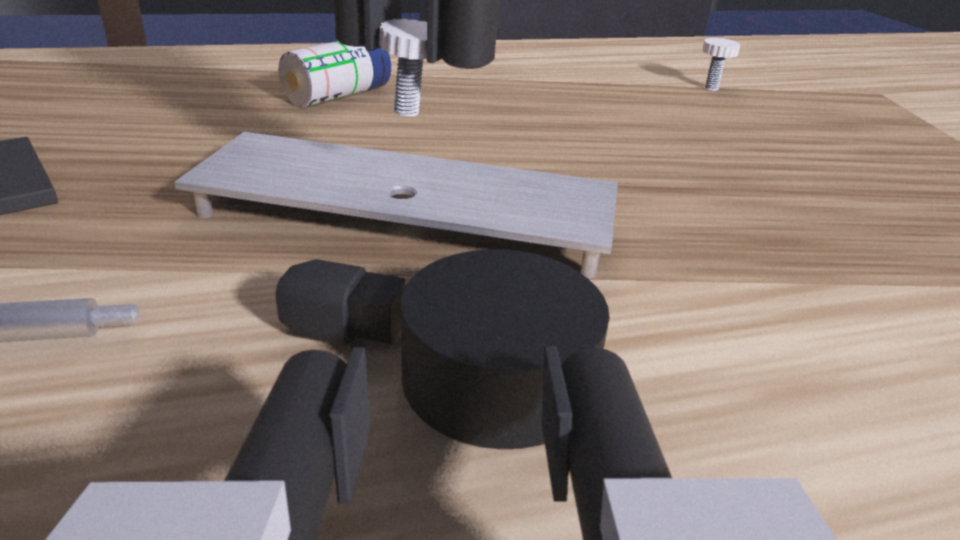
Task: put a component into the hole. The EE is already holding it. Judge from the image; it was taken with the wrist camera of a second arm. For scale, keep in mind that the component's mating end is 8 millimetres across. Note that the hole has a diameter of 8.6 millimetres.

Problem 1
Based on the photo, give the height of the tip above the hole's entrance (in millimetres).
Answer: 26.9 mm

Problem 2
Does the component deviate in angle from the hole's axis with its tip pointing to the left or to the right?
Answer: Left

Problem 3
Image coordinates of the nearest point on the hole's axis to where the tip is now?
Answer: (401, 114)

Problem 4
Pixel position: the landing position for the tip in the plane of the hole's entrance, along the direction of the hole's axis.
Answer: (406, 189)

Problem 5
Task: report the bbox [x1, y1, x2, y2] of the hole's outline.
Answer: [389, 186, 415, 198]

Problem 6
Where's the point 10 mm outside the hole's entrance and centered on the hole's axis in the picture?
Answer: (401, 164)

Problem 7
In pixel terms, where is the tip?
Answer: (406, 111)

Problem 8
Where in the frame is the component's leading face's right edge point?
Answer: (418, 112)

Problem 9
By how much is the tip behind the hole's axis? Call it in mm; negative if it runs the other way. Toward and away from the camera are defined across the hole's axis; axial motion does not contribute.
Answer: 2.3

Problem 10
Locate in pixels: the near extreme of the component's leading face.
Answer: (406, 116)

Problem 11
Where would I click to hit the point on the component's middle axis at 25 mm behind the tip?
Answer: (413, 31)

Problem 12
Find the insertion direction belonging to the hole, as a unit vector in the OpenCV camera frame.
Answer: [-0.05, 0.84, 0.53]

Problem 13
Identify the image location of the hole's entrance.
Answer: (402, 192)

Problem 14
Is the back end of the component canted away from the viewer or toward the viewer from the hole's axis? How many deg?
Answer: Toward, 3.4°

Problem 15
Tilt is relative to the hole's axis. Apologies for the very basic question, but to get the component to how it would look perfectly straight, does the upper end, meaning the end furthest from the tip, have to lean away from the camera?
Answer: Yes

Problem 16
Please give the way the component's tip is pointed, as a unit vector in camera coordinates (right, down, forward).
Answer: [-0.14, 0.81, 0.57]
